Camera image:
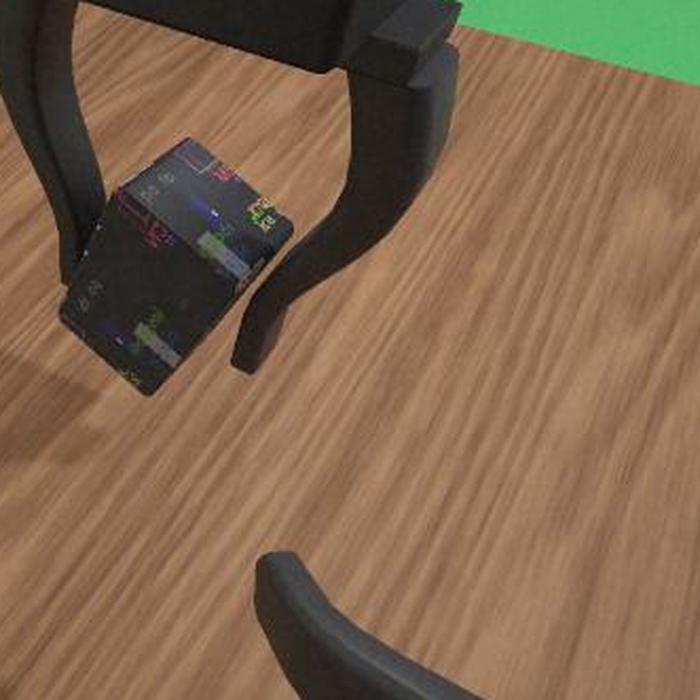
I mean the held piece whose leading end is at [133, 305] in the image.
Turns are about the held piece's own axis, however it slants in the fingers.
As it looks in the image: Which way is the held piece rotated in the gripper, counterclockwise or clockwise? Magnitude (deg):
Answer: Clockwise, 20°
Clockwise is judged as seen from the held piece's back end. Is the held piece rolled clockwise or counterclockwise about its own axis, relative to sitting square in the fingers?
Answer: Counterclockwise
